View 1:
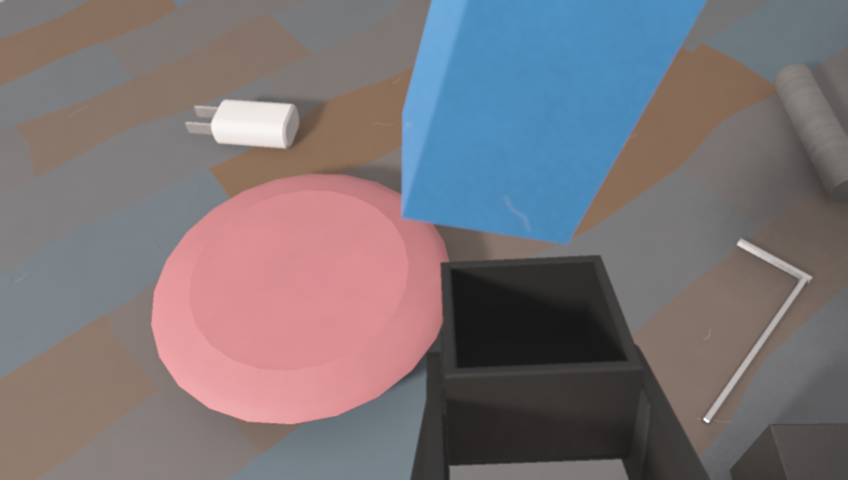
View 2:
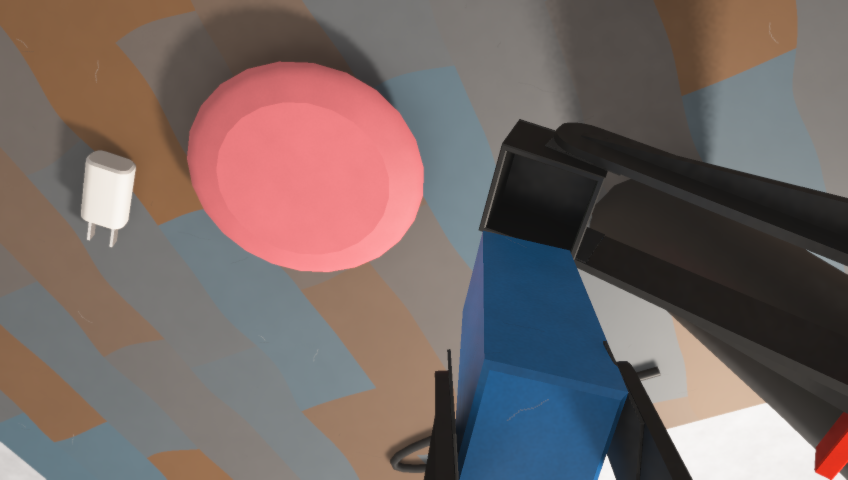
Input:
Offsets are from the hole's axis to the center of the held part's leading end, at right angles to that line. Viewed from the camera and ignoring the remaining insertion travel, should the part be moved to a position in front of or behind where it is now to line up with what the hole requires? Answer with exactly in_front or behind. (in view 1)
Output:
behind
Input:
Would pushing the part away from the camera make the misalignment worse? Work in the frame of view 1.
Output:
No
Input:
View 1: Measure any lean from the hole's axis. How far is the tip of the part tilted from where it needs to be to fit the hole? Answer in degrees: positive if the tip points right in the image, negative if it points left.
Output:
-18°
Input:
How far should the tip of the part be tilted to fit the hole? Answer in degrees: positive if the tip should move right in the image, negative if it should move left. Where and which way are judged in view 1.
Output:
+18°
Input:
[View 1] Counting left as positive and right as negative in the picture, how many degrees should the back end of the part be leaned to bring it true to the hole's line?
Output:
18°
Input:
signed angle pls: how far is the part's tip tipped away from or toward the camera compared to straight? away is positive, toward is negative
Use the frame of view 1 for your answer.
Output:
+11°
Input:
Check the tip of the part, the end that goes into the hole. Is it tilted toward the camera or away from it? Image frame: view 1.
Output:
Away from it
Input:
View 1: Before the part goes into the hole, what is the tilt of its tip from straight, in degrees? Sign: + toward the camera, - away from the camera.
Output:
-11°
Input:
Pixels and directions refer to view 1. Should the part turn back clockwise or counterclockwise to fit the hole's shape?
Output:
clockwise
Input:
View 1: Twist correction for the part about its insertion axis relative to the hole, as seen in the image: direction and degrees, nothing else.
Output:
clockwise 2°
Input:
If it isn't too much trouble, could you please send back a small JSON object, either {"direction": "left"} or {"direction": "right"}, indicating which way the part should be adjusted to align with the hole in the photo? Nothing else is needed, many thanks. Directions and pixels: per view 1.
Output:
{"direction": "right"}
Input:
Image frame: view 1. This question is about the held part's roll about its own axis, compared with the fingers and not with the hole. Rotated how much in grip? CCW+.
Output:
-16°
